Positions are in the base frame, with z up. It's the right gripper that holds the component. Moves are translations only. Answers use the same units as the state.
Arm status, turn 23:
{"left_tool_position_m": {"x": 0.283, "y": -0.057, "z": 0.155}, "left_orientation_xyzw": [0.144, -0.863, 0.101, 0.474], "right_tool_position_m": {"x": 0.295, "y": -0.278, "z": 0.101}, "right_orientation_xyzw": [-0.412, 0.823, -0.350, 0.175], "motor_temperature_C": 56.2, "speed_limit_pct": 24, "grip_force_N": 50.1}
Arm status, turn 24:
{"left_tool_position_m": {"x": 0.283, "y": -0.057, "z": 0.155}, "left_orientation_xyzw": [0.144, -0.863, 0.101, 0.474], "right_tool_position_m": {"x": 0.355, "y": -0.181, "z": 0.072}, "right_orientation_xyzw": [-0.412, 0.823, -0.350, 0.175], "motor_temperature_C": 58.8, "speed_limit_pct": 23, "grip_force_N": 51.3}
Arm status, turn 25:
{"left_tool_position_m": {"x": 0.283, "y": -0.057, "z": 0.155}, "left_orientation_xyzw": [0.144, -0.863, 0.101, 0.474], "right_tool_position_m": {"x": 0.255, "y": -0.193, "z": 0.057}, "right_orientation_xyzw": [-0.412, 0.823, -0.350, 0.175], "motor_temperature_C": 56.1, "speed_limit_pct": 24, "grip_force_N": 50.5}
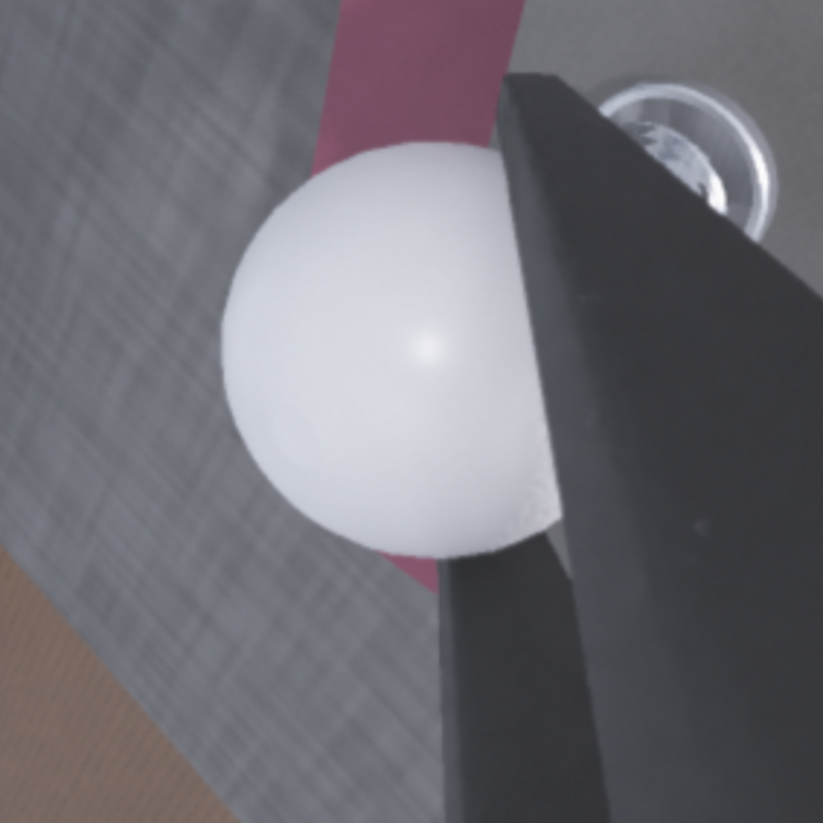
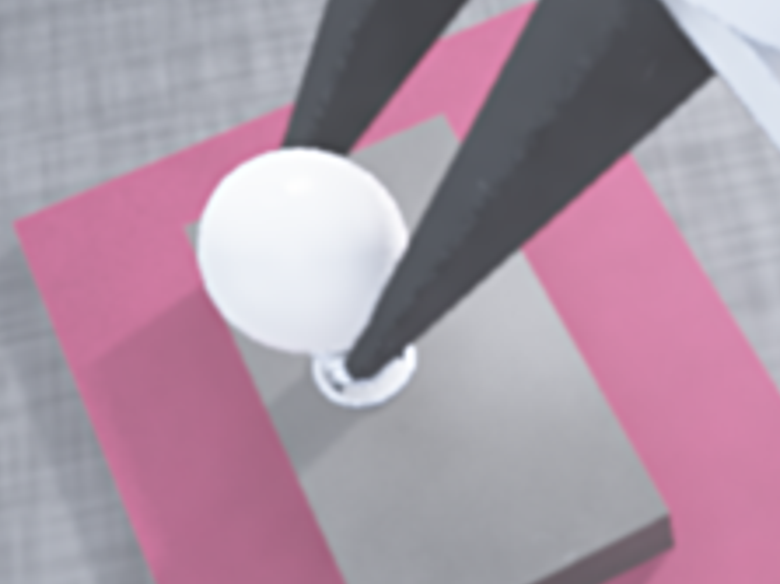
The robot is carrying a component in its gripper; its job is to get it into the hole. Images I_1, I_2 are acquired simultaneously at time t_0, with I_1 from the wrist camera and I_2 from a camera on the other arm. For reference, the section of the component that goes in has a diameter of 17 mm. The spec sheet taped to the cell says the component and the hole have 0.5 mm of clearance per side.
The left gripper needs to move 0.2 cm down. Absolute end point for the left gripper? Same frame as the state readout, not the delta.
{"x": 0.283, "y": -0.057, "z": 0.153}
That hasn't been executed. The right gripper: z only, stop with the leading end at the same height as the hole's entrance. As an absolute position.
{"x": 0.255, "y": -0.193, "z": 0.054}
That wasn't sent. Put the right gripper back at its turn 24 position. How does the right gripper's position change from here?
{"x": 0.100, "y": 0.012, "z": 0.015}
